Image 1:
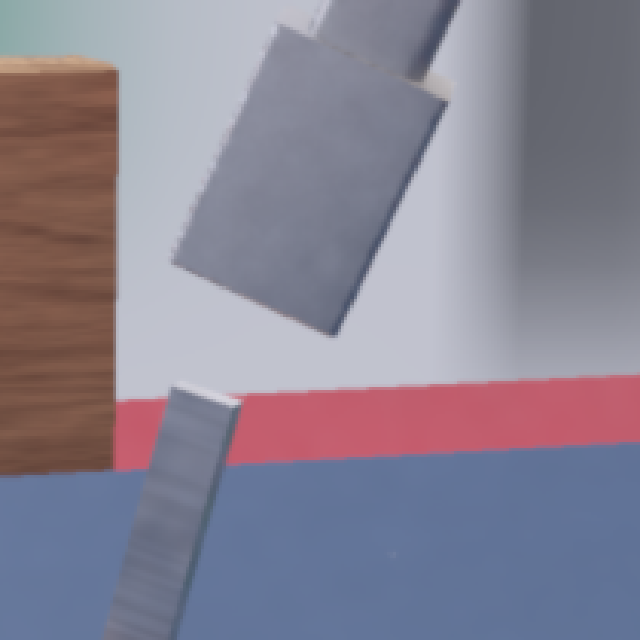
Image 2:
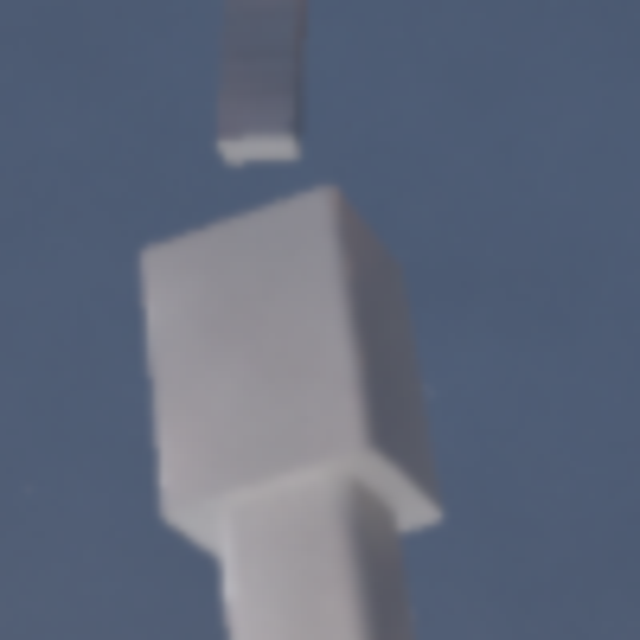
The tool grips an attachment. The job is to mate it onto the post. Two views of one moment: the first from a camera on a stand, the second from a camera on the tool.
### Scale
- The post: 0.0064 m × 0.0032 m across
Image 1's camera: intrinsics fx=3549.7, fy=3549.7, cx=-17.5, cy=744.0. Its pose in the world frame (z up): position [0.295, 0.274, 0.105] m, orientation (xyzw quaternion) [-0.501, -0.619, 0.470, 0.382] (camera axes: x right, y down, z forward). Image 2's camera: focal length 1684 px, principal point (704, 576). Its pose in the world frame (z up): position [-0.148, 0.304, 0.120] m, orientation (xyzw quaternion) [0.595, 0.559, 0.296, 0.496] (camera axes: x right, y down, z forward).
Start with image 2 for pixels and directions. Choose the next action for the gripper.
Tilt the attachment's back end 8 degrees to the left and 5 degrees away from the viewer, pivoting on its leading end. Twist it 13 degrees clockwise, as seen from its back end. Shift the attachment 2 mm to the left and 1 mm away from the viewer. Then guide it straight on.
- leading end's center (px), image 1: (257, 287)
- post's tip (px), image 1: (206, 393)
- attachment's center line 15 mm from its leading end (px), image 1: (324, 142)
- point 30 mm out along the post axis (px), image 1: (291, 88)
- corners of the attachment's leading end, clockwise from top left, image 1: (182, 236), (345, 312), (335, 340), (165, 261)
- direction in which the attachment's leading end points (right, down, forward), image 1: [-0.39, 0.85, 0.34]
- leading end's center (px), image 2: (275, 260)
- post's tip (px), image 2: (259, 149)
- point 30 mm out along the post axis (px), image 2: (245, 470)
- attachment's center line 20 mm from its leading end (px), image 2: (302, 470)
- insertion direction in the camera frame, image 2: [-0.05, -0.94, 0.35]
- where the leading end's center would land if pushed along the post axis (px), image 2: (280, 145)
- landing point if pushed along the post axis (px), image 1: (226, 399)

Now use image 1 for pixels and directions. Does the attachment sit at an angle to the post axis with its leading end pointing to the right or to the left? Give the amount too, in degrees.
left, 9 degrees

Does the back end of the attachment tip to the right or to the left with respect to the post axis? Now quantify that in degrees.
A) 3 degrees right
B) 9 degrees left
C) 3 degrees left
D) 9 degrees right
D
